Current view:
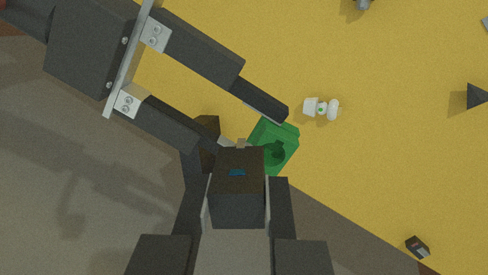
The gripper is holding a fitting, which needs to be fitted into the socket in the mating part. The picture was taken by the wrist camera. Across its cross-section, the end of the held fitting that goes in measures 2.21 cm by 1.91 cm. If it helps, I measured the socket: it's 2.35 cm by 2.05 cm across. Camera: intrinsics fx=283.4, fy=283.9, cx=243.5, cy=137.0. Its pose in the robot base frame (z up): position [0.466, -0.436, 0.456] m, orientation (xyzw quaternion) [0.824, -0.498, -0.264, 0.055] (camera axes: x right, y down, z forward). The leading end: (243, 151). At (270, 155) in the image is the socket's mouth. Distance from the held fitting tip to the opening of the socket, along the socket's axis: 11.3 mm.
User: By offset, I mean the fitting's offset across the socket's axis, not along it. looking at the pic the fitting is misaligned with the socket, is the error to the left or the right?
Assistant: to the left

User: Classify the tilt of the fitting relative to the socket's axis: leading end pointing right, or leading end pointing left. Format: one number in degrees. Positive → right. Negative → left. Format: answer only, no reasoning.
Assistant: 1

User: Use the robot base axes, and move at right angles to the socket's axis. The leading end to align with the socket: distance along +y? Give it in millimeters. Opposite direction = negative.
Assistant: -19.7

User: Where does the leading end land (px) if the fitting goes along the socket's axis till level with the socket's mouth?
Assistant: (244, 142)

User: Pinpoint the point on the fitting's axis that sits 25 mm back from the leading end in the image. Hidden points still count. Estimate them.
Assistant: (240, 175)

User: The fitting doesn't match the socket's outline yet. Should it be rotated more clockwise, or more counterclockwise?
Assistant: It should be rotated more clockwise.

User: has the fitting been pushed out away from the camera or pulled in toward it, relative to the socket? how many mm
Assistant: pulled in toward the camera, 10.3 mm

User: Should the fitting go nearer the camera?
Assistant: No

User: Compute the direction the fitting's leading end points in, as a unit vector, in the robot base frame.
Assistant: [0.01, 0.35, -0.94]

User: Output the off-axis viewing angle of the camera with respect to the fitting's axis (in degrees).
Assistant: 34

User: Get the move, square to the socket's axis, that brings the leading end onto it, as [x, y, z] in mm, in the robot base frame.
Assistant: [-2.2, -19.7, -7.8]

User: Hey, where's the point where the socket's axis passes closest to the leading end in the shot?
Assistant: (271, 164)

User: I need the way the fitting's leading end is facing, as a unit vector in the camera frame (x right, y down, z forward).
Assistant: [0.06, -0.51, 0.86]
